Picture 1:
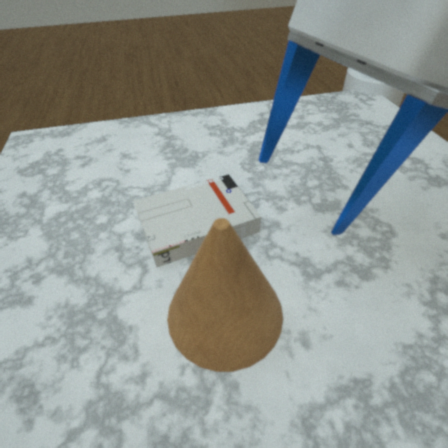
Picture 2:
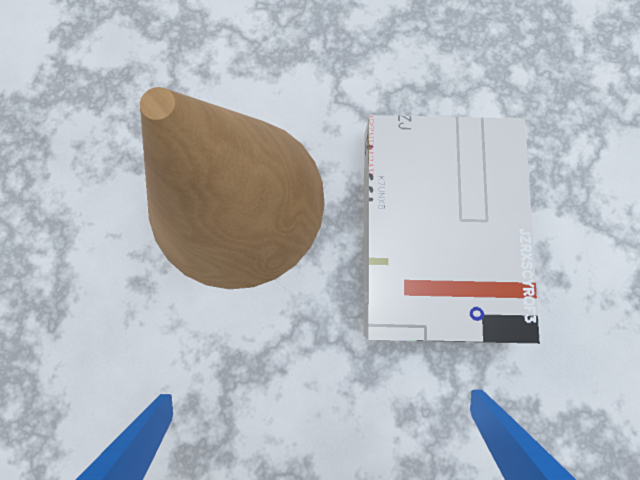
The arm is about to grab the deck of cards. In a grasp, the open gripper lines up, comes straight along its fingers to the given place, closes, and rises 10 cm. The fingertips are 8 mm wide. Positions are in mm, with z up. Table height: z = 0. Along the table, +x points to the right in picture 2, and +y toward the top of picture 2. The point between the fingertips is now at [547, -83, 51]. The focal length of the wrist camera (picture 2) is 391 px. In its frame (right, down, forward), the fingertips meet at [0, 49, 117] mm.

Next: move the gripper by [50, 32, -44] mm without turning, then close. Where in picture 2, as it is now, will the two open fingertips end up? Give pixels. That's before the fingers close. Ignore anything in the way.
[335, 298] and [545, 296]

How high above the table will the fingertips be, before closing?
7 mm

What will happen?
It's held firmly, and lifts cleanly.
